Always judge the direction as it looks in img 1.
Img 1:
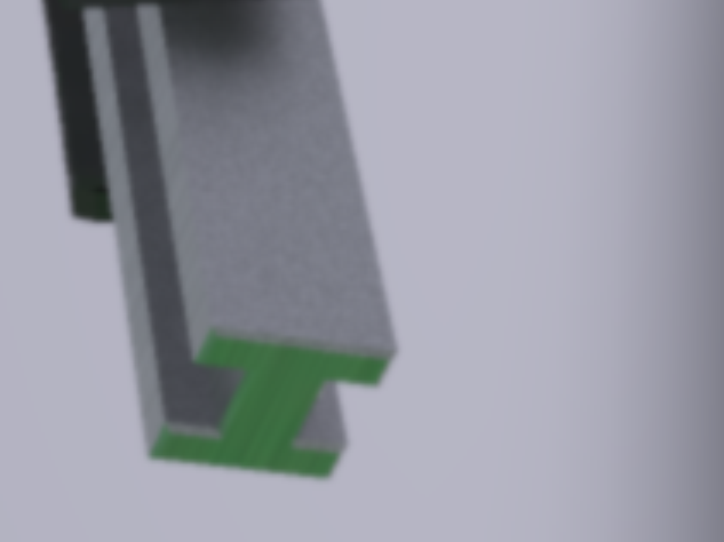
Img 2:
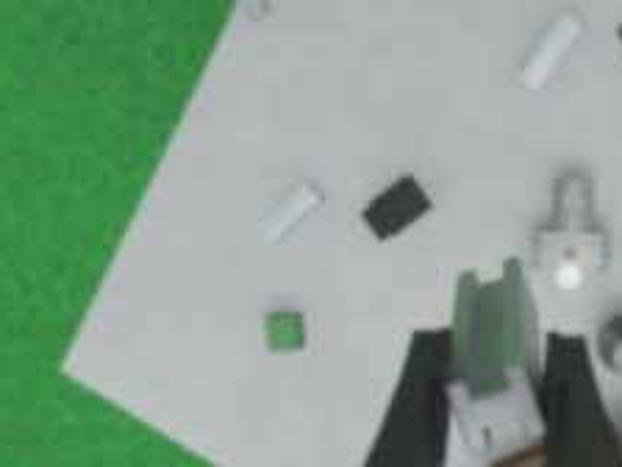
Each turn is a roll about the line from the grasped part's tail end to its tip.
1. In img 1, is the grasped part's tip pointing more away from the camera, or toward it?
toward

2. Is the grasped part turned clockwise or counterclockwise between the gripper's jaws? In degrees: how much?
clockwise, 20°
